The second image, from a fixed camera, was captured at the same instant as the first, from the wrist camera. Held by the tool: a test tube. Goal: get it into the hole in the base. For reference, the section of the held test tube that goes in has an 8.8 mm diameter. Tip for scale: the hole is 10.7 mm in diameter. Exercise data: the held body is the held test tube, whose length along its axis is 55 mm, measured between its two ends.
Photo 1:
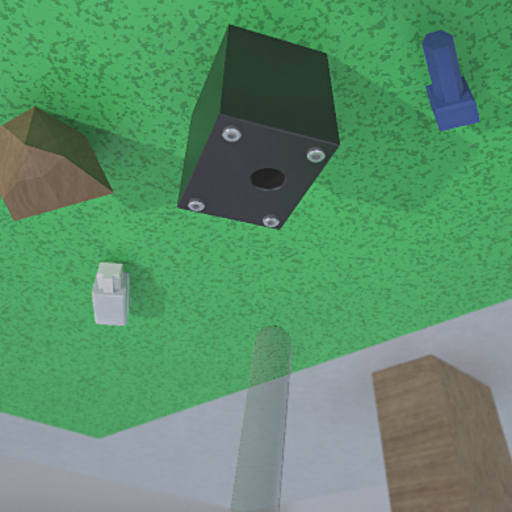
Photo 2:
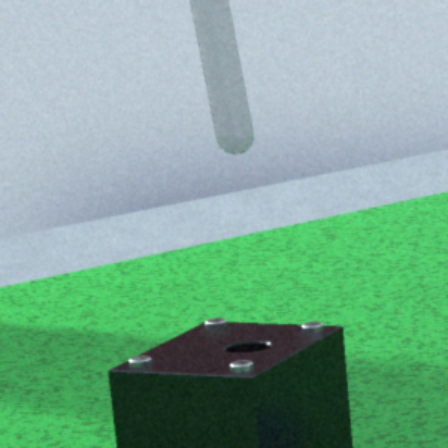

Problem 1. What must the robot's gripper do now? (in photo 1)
Tilt the test tube's tail end 7 degrees right and 11 degrees away from the camera, pivoting on its tip. Shift the test tube 1.7 mm left and 2.9 mm away from the camera. Then guide it straight in.
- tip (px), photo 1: (275, 328)
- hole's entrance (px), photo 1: (267, 179)
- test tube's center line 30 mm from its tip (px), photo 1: (258, 482)
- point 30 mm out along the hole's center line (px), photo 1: (268, 273)
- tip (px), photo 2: (238, 153)
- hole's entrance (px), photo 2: (247, 346)
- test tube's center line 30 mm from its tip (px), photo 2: (213, 23)
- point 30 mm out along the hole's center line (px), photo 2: (235, 220)
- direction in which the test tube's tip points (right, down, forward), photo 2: [0.17, 0.98, 0.14]
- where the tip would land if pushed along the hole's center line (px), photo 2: (256, 343)
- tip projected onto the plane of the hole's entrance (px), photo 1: (273, 173)
